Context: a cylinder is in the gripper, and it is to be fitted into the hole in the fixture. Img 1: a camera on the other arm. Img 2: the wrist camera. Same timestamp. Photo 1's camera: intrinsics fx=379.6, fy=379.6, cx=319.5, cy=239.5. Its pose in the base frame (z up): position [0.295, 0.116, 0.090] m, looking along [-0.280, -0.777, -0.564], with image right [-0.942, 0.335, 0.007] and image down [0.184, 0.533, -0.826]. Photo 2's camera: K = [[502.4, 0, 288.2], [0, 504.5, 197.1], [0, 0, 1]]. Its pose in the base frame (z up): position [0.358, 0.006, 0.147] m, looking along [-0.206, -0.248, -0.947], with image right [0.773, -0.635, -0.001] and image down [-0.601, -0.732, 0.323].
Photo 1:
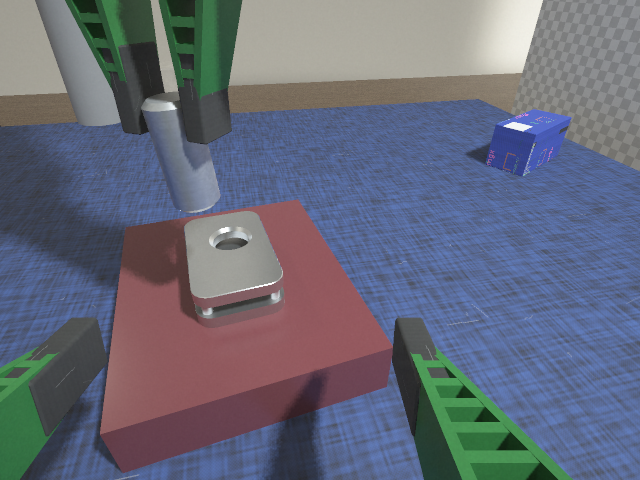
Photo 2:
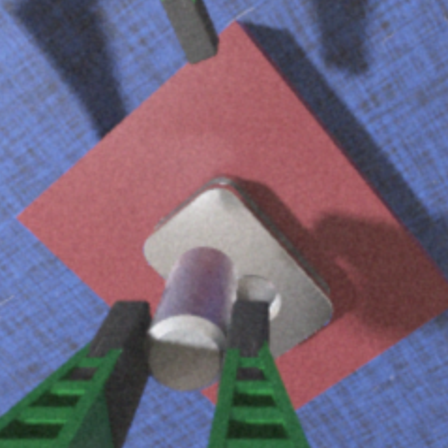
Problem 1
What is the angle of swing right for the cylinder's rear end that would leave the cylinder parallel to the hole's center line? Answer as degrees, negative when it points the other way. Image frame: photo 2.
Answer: -3
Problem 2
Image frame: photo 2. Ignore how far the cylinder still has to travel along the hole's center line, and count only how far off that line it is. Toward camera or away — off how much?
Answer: 29.5 mm toward the camera.
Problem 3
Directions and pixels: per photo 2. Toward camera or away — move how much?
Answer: 29.5 mm away from the camera.
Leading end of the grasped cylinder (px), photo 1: [198, 203]
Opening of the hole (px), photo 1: [230, 237]
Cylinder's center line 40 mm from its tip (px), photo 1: [170, 105]
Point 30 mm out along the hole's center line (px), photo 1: [223, 188]
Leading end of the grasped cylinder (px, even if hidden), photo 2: [205, 274]
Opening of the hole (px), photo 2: [250, 301]
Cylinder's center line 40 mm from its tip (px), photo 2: [186, 352]
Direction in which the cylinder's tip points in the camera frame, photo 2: [-0.06, -0.28, 0.96]
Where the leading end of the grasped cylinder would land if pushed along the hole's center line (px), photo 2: [222, 223]
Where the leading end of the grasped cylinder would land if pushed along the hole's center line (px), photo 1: [212, 277]
